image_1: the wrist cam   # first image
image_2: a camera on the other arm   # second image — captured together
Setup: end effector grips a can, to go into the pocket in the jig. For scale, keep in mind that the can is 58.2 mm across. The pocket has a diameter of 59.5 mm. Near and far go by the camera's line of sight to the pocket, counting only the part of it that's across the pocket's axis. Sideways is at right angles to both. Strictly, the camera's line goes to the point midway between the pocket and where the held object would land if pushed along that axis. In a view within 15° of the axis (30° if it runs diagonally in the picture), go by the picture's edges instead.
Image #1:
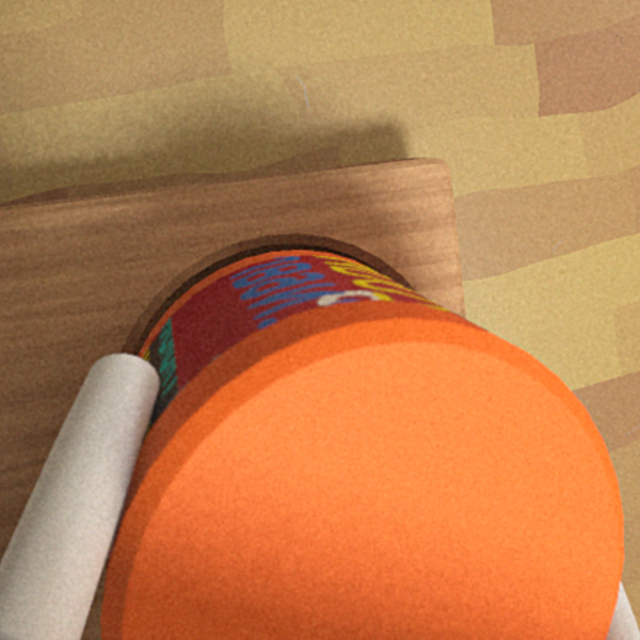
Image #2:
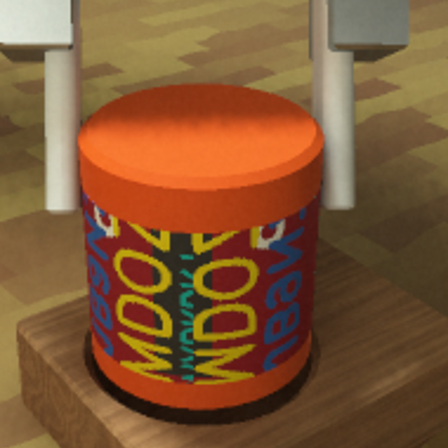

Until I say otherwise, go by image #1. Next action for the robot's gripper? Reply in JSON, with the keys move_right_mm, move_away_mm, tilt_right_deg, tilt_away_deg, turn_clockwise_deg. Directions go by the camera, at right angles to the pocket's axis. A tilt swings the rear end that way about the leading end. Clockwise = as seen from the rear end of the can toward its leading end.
{"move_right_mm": -0.1, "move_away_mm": -0.1, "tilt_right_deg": -1, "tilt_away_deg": -1, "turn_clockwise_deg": 0}
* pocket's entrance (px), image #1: (289, 404)
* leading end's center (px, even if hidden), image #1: (291, 405)
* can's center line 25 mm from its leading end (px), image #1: (319, 457)
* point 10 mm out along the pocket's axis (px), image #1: (298, 421)
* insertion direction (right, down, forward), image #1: [-0.28, -0.05, 0.96]
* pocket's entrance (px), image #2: (202, 344)
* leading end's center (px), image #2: (201, 341)
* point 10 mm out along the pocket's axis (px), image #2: (203, 313)
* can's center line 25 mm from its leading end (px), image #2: (201, 262)
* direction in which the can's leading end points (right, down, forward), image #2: [-0.01, 0.89, 0.46]
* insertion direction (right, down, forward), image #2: [-0.03, 0.88, 0.47]
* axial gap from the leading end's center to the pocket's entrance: 0.8 mm
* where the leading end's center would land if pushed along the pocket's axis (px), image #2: (201, 344)
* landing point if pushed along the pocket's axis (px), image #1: (290, 404)
